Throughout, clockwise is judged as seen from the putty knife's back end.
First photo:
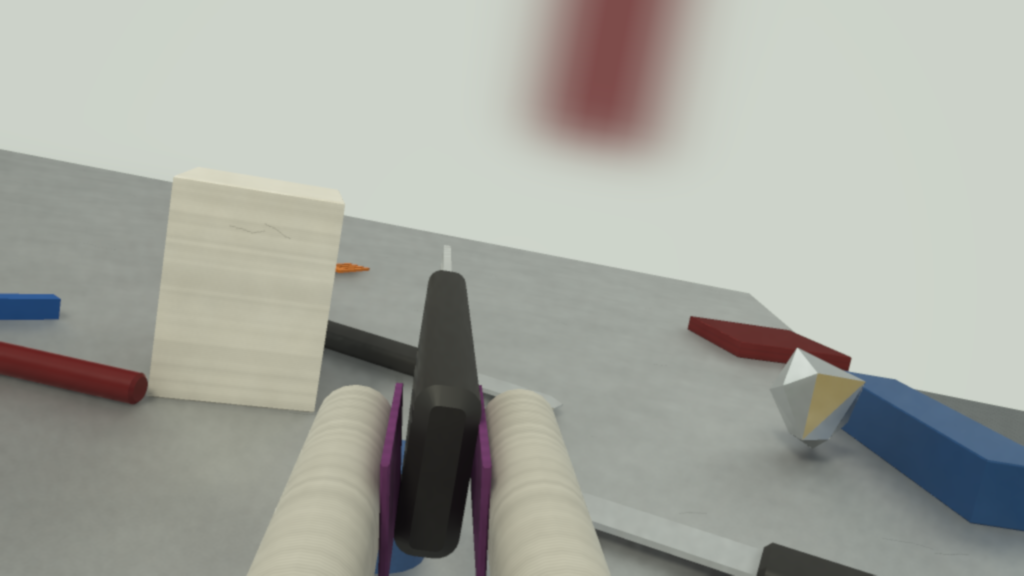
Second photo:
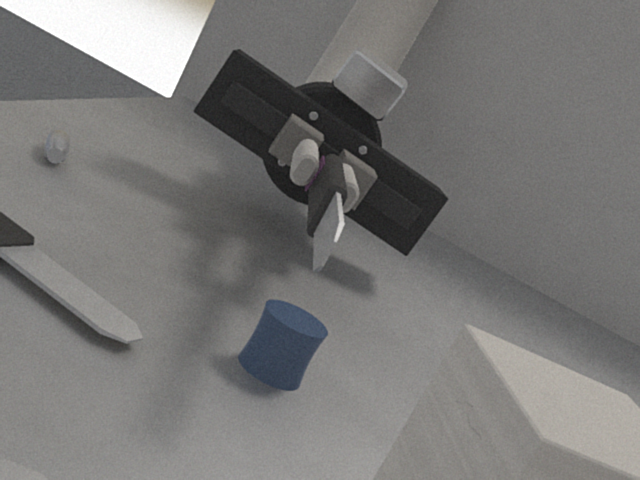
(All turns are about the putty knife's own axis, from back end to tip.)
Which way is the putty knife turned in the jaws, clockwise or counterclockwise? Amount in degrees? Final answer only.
Clockwise, 7 deg

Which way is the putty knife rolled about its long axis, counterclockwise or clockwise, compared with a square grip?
Clockwise
